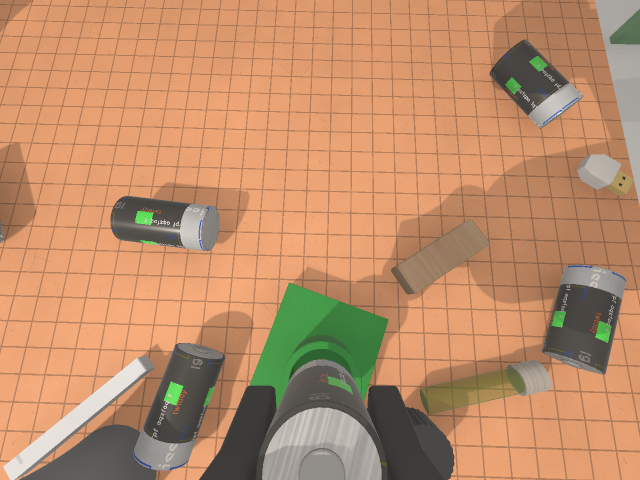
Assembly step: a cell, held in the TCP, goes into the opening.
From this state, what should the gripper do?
It's lined up and straight, so slide it straight in.

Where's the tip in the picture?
[321, 398]

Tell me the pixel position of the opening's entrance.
[321, 383]

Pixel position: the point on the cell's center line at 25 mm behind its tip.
[321, 424]

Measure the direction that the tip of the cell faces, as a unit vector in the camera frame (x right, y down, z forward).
[0.00, 0.23, 0.97]

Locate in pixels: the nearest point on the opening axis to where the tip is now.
[321, 397]

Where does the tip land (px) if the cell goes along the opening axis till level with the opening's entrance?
[321, 383]
